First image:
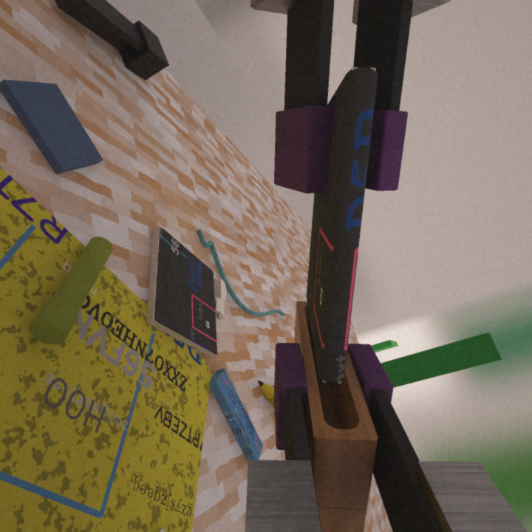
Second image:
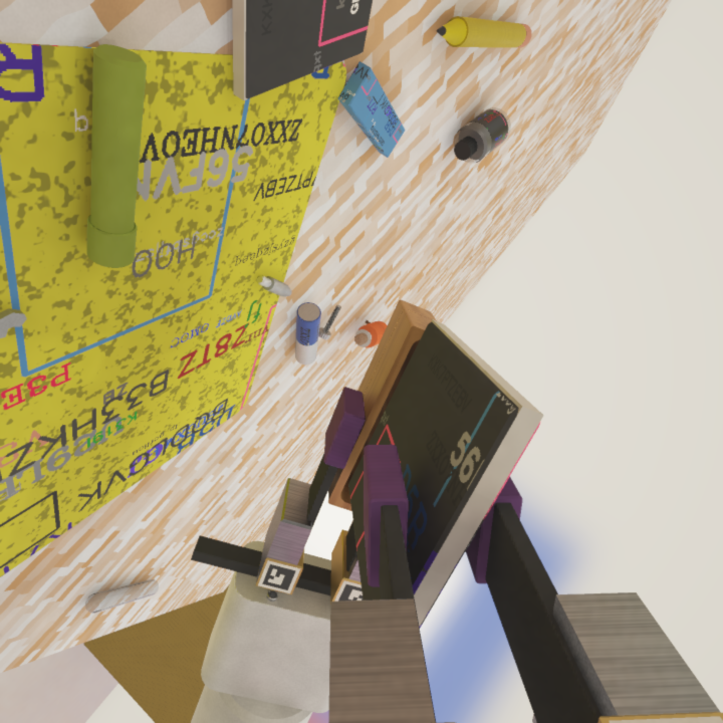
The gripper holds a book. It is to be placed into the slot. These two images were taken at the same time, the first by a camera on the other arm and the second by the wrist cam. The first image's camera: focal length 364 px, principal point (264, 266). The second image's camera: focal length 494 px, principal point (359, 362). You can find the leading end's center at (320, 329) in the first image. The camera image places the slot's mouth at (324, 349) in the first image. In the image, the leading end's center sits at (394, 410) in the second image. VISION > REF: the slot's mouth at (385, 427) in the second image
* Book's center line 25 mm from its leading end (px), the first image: (325, 268)
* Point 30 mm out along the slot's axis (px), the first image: (331, 274)
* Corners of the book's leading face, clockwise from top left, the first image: (307, 297), (319, 298), (341, 383), (322, 382)
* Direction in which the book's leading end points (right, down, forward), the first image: [-0.04, 0.97, 0.25]
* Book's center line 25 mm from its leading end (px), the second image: (405, 438)
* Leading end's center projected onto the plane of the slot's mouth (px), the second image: (393, 406)
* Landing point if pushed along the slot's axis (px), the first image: (319, 336)
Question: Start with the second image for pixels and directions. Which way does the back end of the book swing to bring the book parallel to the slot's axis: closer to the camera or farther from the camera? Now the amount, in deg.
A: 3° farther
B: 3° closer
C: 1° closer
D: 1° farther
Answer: A
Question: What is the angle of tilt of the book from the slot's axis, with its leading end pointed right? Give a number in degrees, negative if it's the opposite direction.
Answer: -3
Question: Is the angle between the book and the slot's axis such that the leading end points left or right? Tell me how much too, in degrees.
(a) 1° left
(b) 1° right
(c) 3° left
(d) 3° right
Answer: c
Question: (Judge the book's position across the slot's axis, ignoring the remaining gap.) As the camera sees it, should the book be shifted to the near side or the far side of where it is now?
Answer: the far side
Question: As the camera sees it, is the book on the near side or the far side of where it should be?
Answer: the near side
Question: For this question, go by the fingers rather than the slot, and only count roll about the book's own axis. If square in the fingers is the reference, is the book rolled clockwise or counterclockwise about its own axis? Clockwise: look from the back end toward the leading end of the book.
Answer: Clockwise
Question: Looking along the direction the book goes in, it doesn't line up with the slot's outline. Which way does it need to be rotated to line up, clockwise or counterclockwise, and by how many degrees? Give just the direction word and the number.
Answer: counterclockwise 2
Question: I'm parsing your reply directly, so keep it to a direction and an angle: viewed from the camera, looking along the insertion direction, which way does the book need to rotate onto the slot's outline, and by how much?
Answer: counterclockwise 2°
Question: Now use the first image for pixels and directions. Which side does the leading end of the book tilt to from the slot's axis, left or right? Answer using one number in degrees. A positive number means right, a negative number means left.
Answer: -1
